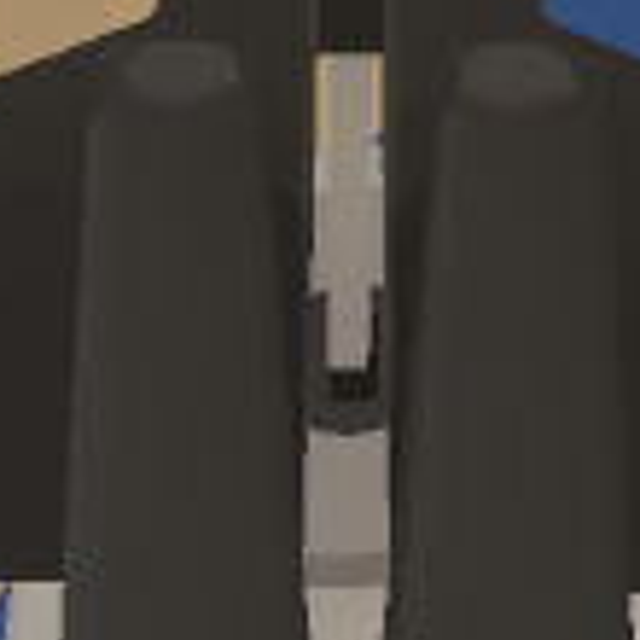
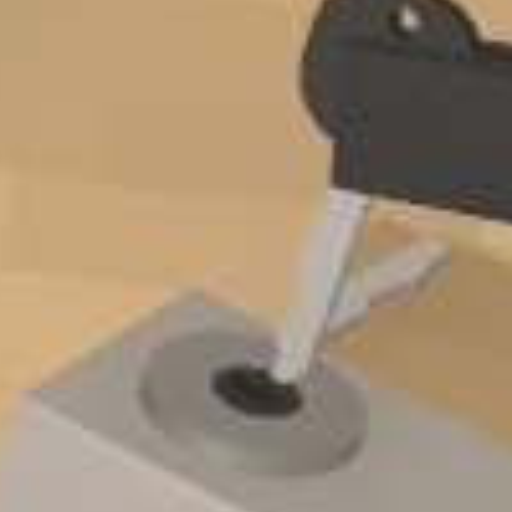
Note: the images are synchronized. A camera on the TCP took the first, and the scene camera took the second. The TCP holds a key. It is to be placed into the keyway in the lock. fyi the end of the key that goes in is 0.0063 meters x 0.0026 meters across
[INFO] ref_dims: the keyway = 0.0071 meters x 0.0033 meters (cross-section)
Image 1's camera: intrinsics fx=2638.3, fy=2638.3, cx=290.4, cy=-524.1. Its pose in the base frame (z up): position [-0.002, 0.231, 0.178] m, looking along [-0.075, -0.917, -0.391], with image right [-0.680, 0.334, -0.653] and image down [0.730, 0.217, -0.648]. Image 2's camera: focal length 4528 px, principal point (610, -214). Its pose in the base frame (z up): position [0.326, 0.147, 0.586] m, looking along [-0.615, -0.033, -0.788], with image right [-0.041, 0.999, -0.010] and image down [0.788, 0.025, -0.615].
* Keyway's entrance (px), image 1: (352, 357)
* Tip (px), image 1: (347, 357)
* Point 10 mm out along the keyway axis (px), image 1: (336, 255)
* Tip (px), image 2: (282, 378)
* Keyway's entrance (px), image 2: (257, 392)
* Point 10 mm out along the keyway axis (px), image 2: (275, 327)
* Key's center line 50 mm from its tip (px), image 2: (402, 37)
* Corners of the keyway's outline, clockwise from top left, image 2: (228, 384), (240, 376), (285, 399), (273, 408)
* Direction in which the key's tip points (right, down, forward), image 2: [-0.33, 0.91, 0.26]
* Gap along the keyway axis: 3.5 mm
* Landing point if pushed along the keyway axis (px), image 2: (275, 401)
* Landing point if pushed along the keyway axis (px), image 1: (353, 392)

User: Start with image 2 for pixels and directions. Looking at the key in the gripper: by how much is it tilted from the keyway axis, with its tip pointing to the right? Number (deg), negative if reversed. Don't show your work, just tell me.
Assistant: -3.0

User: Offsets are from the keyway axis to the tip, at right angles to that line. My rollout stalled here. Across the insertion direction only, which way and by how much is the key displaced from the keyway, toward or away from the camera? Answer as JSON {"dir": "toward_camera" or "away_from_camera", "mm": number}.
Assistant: {"dir": "toward_camera", "mm": 1.0}

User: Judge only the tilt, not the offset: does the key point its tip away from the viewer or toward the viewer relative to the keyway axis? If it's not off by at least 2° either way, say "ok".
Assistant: Toward

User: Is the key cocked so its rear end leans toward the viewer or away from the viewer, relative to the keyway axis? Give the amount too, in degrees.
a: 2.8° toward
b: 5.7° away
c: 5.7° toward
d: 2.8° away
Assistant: b

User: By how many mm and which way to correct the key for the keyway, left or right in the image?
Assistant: 2.7 mm left

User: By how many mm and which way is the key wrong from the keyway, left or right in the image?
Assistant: 2.7 mm right
